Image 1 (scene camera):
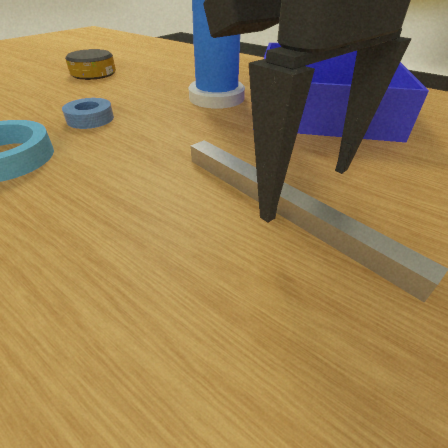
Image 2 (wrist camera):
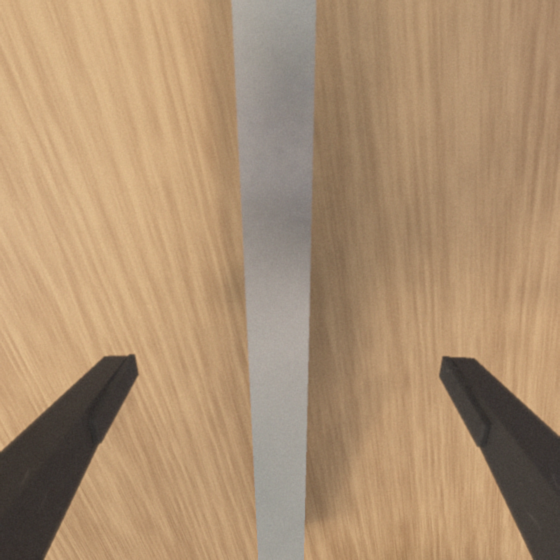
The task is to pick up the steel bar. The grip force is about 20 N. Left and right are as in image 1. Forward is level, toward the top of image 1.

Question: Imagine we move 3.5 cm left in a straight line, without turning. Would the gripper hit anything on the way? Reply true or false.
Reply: false
